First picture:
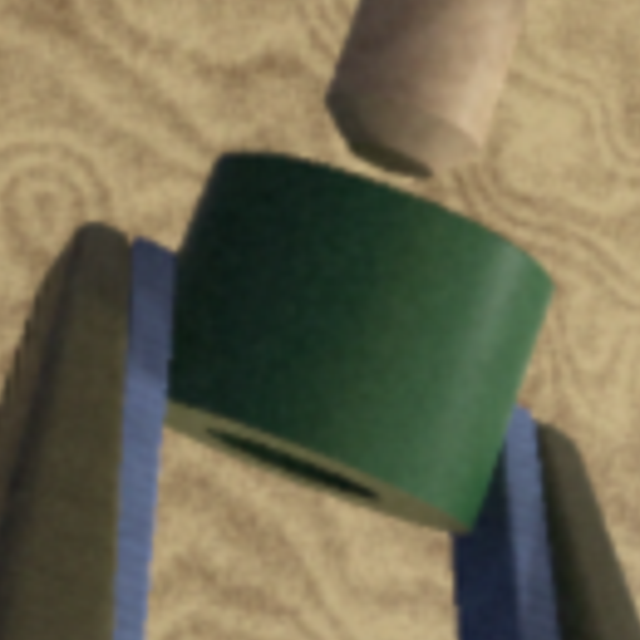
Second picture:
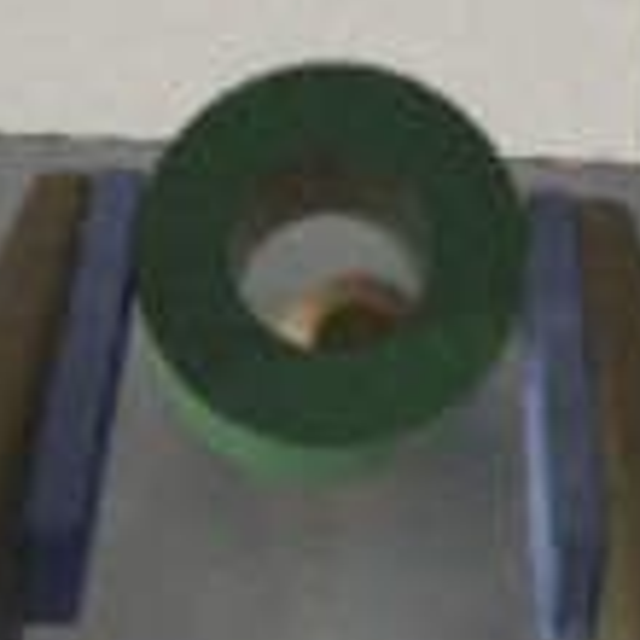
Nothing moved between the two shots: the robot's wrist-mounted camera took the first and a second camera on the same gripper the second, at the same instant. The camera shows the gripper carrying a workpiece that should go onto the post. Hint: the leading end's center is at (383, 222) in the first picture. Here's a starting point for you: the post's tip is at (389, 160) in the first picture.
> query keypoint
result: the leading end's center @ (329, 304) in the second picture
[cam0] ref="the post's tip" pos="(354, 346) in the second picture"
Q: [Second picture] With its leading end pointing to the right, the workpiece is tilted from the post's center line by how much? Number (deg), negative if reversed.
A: -1
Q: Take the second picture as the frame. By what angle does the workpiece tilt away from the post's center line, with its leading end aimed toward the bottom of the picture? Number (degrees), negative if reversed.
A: 3
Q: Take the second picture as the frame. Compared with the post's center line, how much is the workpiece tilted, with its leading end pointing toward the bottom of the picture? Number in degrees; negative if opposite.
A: 3
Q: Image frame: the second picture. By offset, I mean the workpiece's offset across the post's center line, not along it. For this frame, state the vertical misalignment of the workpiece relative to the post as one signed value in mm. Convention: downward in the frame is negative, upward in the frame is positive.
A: +2 mm
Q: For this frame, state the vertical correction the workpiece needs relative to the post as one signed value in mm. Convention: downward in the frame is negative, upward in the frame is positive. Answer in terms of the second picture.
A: -2 mm
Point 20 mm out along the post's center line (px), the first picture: (268, 521)
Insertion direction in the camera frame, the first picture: [0.32, -0.89, 0.34]
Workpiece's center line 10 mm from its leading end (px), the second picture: (331, 266)
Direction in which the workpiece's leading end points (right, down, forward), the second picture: [-0.09, 0.33, 0.94]
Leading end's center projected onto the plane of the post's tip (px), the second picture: (329, 312)
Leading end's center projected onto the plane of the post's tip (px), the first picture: (399, 175)
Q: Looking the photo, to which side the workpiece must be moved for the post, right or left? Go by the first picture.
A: Left
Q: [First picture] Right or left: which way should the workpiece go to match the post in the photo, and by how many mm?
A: Left, 1 mm
